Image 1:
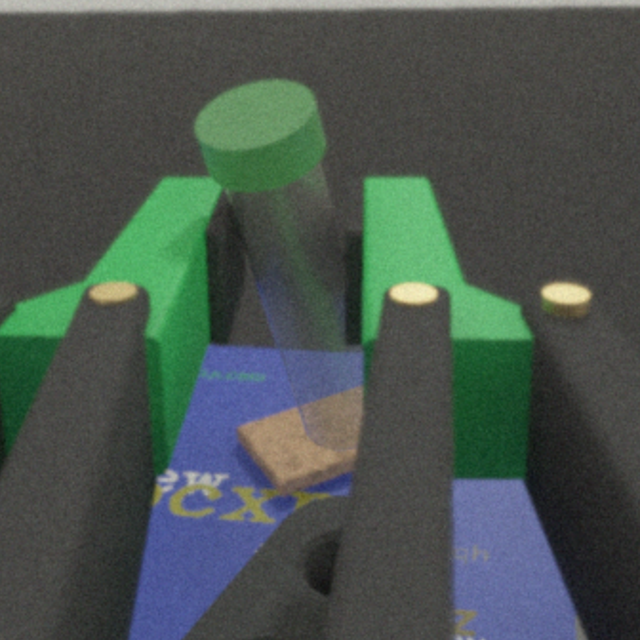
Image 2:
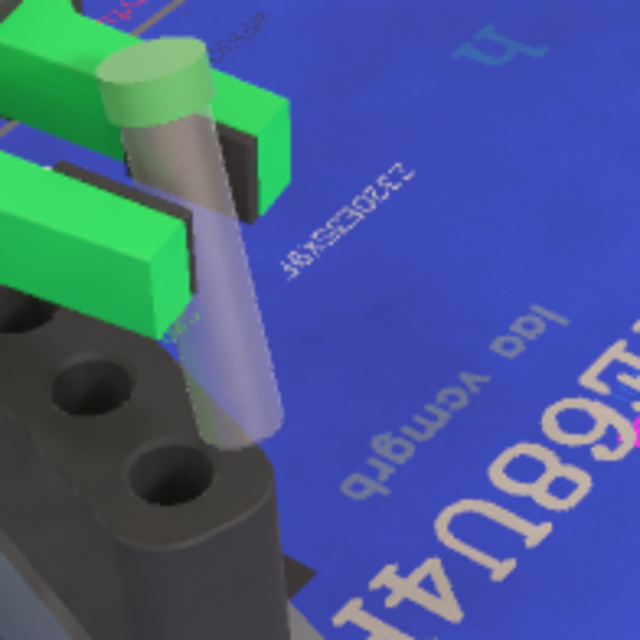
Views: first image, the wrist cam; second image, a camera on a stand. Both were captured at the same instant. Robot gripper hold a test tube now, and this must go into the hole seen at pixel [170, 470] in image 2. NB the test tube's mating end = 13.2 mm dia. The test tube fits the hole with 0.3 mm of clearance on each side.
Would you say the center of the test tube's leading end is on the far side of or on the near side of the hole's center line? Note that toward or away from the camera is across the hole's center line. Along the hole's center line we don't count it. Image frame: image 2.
Near side
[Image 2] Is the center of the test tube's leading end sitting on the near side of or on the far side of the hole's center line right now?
Near side
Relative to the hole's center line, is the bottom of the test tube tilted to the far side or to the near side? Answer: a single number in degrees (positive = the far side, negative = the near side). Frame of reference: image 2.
-15
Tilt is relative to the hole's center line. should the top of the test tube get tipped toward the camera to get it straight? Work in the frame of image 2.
yes
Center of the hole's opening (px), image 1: (347, 562)
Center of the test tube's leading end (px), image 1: (345, 421)
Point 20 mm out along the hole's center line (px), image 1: (341, 455)
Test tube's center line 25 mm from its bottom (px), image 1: (312, 310)
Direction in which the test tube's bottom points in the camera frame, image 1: [0.20, 0.77, 0.60]
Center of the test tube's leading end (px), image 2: (242, 428)
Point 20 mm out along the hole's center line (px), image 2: (157, 378)
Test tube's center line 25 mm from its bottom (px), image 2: (206, 283)
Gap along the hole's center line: 15.7 mm
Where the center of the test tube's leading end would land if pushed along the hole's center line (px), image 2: (250, 501)
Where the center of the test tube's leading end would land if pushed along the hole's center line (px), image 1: (349, 499)
